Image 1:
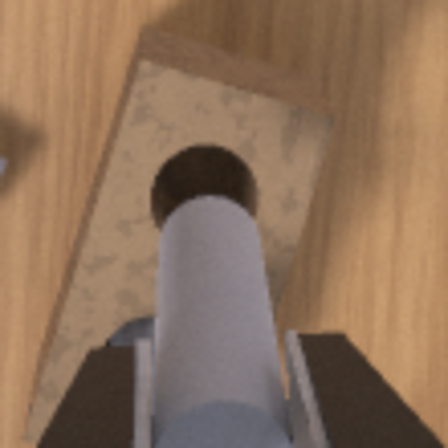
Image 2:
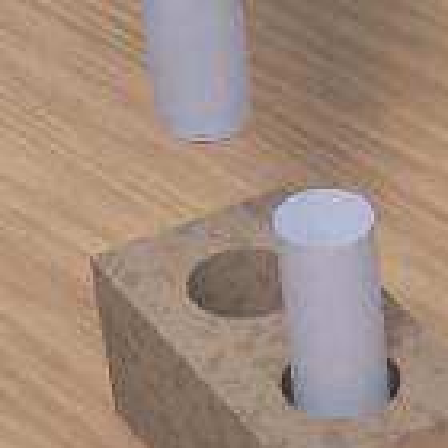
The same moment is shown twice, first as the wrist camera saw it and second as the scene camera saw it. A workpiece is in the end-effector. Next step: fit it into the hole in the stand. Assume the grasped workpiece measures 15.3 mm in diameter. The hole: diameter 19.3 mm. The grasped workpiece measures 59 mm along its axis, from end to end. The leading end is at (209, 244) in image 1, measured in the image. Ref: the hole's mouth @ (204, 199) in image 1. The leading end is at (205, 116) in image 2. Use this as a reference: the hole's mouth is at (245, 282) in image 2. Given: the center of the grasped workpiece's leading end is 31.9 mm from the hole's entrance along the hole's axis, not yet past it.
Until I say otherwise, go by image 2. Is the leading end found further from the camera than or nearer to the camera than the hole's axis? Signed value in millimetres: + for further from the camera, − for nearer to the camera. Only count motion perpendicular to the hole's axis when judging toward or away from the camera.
2
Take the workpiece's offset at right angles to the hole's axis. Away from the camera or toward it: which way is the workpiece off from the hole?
away
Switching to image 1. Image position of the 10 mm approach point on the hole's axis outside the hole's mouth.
(207, 218)
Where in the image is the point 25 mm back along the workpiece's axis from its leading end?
(214, 322)
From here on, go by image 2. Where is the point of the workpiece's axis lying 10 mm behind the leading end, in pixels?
(198, 65)
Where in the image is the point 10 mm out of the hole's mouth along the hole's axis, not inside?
(239, 234)
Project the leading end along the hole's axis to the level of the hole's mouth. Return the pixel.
(226, 276)
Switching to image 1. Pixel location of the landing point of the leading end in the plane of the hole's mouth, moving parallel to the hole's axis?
(200, 179)
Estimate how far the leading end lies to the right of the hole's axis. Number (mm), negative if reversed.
0
